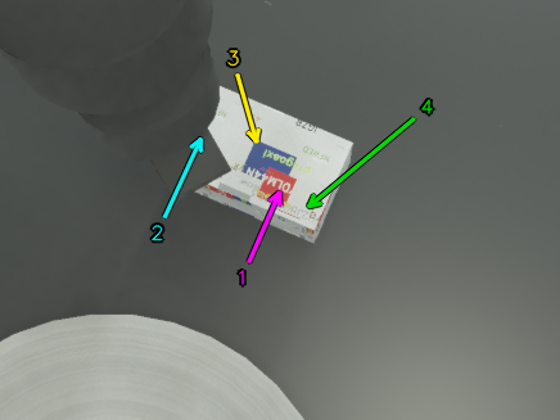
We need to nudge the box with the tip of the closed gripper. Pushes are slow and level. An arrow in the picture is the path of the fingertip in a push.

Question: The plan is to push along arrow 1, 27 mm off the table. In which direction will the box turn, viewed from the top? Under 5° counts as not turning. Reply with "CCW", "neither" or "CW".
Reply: CCW

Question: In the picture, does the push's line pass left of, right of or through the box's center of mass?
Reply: Right of it

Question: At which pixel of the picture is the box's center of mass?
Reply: (260, 163)

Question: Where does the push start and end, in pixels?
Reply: From (249, 261) to (279, 192)
